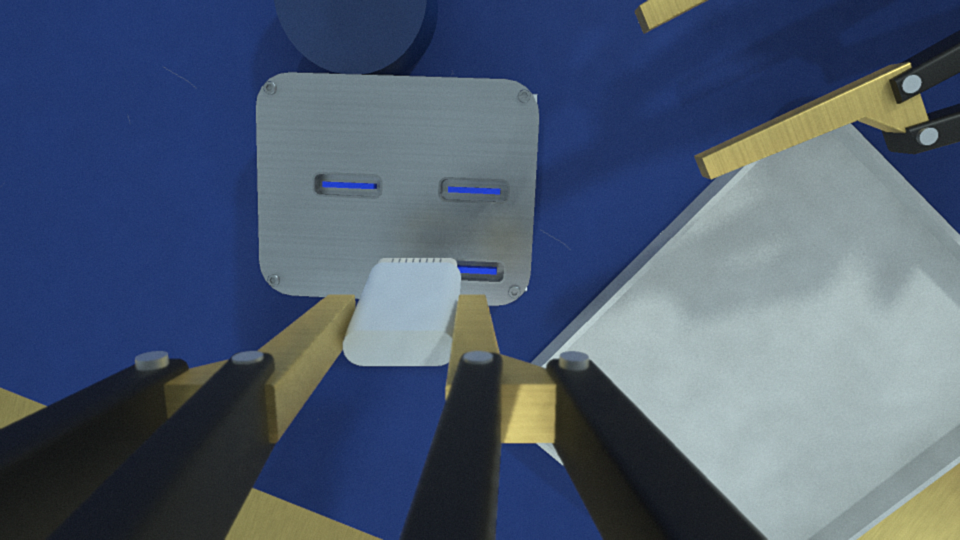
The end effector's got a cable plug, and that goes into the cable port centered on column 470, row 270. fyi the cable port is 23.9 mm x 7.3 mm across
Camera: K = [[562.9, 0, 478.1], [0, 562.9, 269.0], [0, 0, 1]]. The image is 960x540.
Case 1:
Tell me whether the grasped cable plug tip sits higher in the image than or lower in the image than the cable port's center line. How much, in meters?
0.0066 m higher
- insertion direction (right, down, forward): [0.05, -0.15, 0.99]
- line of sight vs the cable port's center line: 10 degrees

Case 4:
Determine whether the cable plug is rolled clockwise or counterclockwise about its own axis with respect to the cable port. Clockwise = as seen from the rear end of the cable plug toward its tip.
counterclockwise

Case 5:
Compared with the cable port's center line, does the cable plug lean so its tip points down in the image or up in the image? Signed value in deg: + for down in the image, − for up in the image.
-16
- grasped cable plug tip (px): (417, 267)
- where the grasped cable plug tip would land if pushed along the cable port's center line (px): (434, 252)
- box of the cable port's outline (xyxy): [437, 259, 504, 282]
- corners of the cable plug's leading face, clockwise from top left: (377, 257), (456, 257), (457, 277), (379, 277)
